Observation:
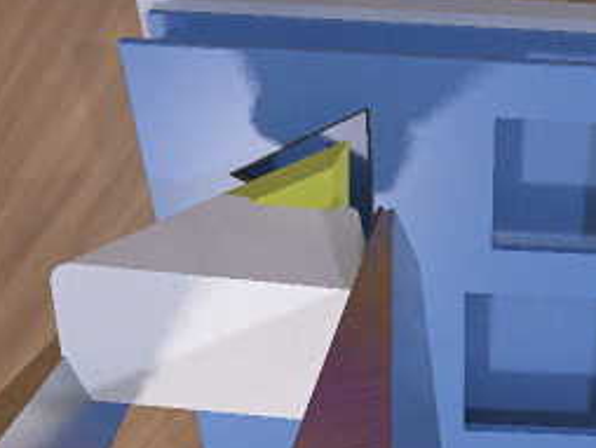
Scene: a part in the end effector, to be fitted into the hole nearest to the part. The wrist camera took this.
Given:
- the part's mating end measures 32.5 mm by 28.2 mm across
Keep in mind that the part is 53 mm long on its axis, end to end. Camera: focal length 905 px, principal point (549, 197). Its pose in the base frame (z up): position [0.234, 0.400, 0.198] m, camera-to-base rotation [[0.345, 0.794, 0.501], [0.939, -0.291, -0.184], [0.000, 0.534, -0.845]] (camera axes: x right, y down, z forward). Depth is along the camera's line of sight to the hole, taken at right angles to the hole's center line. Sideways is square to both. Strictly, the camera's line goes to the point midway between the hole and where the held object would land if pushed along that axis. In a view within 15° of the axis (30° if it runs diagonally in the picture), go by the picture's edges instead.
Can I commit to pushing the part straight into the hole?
No. Tilt the part's tail end 3.8 deg right and 5.9 deg away from the camera, pivoting on its tip. Turn it 2.7 deg counterclockwise, as seen from its tail end. Shift the part 2 mm right and 2 mm away from the camera. Then push it straight in.
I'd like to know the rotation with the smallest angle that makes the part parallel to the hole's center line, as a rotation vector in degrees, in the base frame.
[2, 7, 0]
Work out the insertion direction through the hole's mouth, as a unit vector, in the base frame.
[0.00, 0.00, -1.00]
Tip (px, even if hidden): (308, 198)
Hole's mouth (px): (324, 178)
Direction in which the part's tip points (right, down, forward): [0.01, -0.43, 0.90]
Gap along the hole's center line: 12 mm
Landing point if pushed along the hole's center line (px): (320, 169)
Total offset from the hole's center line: 2 mm
